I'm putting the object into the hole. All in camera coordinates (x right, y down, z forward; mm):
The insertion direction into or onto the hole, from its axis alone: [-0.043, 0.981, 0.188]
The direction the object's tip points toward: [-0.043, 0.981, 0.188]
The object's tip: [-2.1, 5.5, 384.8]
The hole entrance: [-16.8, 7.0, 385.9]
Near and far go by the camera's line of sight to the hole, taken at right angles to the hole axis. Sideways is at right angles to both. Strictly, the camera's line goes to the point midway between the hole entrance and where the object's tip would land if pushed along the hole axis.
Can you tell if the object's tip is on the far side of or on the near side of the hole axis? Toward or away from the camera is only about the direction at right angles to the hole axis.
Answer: near side

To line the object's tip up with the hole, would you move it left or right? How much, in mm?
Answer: 14.6 mm left

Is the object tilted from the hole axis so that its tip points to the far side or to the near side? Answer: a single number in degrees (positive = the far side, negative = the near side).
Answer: 0
